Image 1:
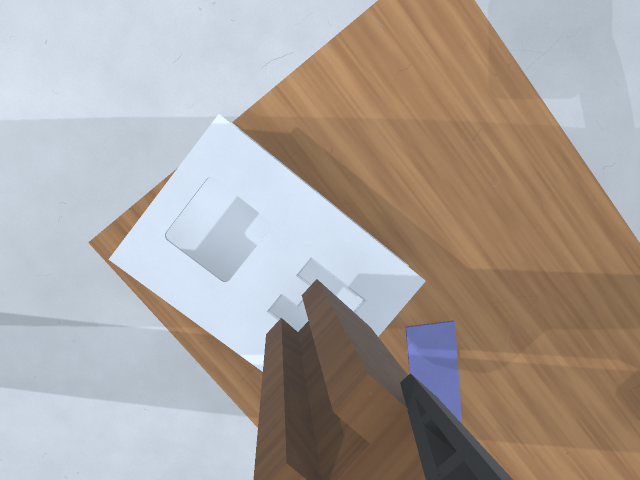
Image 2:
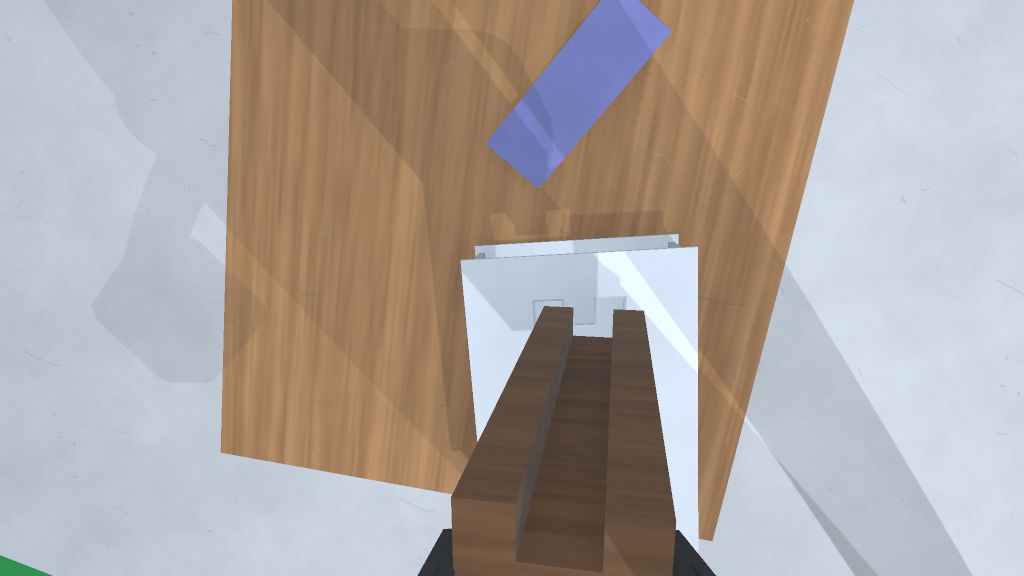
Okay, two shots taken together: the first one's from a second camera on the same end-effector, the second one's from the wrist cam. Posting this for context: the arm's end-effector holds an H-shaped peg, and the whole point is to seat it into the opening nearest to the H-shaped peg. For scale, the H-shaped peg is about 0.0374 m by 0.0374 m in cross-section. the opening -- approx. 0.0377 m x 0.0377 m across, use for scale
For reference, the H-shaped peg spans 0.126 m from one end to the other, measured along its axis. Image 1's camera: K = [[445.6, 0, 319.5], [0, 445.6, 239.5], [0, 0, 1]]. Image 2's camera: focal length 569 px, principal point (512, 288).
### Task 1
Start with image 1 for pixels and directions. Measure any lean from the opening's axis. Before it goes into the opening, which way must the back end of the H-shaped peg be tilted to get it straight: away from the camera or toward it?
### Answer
The back end must be tilted 4° away from the camera.
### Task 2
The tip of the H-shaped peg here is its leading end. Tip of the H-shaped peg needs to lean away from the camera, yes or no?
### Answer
No
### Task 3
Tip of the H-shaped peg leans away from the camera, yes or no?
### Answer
Yes
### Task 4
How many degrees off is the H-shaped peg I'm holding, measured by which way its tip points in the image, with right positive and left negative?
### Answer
-4°
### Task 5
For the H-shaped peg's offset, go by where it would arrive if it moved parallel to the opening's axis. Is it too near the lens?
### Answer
No
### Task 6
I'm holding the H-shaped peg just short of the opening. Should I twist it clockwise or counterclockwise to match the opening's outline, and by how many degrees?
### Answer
Counterclockwise, 4 degrees.
